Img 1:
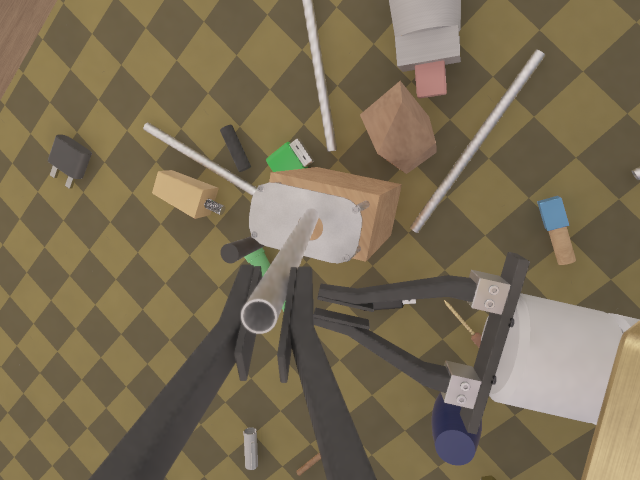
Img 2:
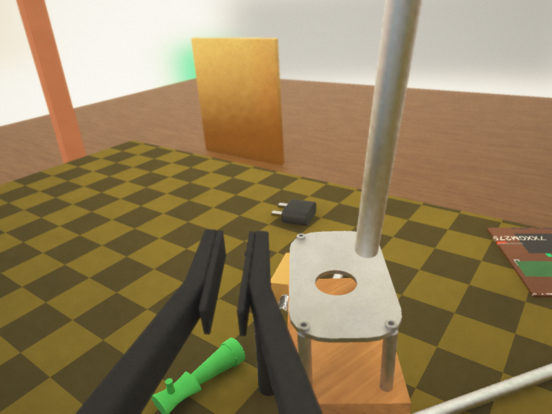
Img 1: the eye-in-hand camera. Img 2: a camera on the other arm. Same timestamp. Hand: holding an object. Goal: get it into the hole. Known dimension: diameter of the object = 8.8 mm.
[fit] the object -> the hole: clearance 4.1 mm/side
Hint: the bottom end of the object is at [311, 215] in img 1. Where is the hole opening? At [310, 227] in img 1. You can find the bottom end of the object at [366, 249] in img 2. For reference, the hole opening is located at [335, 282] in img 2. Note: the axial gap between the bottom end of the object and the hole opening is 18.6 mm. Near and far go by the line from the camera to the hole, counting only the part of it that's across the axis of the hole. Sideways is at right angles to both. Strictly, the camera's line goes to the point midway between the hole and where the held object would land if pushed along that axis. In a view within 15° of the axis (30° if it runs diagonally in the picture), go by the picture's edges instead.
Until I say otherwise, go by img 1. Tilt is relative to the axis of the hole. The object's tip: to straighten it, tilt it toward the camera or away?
Toward, by 13°.
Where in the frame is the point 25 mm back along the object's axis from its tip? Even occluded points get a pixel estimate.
[307, 222]
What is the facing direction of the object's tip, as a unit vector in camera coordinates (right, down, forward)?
[0.06, -0.20, 0.98]
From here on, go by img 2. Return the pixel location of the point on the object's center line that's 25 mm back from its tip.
[374, 198]
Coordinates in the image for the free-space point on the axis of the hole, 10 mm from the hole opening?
[335, 261]
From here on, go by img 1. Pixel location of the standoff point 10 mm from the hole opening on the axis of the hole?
[304, 229]
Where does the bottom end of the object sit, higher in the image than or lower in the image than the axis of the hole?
higher
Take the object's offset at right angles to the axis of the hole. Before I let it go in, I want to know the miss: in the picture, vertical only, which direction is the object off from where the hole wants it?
Up
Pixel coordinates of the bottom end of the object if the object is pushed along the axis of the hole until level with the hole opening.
[320, 211]
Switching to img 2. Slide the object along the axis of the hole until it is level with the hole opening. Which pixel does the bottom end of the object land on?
[364, 289]
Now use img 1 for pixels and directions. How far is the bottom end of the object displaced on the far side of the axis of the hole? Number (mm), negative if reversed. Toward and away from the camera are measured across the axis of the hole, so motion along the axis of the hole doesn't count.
-10.6
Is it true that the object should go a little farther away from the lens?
Yes
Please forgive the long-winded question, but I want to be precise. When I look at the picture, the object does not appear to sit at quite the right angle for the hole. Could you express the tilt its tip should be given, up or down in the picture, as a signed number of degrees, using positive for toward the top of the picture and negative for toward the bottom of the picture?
-7°
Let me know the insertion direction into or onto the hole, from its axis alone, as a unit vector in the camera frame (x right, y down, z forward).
[0.30, -0.18, 0.94]
